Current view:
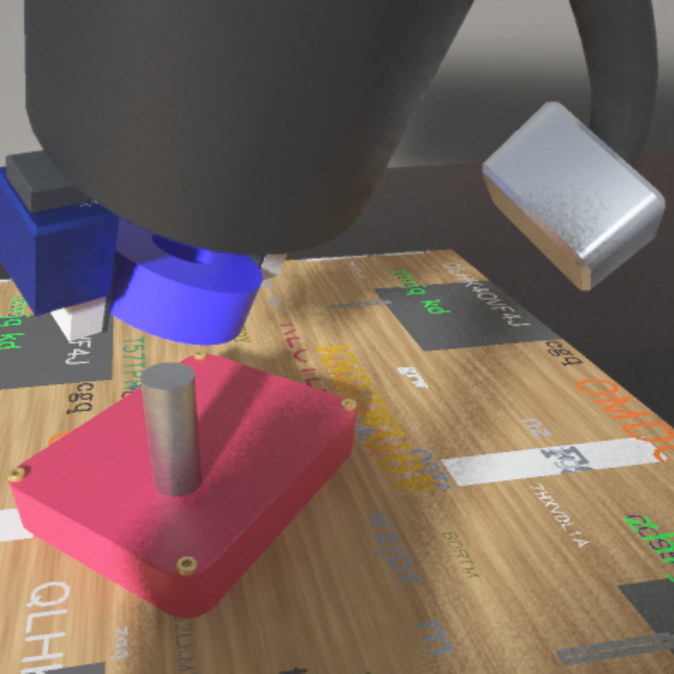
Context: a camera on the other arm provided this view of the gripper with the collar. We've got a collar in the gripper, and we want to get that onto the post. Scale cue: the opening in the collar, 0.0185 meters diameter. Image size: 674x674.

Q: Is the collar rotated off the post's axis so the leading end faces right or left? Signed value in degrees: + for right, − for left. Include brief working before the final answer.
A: Leading end at (165, 298)
10 mm back along its center line: (175, 269)
If it were straight, that would be at (162, 267)
The difference has a component of 12.5 px right
At about 3.4 px/mm, that's 12.5 / 3.4 = 3.7 mm
Its top leans asin(3.7 / 10) = 22° that way, so its leading end points left
=> -22
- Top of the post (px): (167, 375)
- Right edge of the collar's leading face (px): (241, 320)
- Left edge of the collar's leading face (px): (82, 275)
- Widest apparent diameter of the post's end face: 54 px
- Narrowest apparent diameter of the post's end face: 27 px
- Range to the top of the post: 20.5 cm
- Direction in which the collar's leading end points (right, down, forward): [-0.37, 0.75, 0.55]
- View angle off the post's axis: 60 degrees
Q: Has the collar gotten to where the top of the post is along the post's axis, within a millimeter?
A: No
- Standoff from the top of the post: 25.1 mm
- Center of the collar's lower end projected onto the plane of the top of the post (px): (172, 370)
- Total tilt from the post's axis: 22 degrees
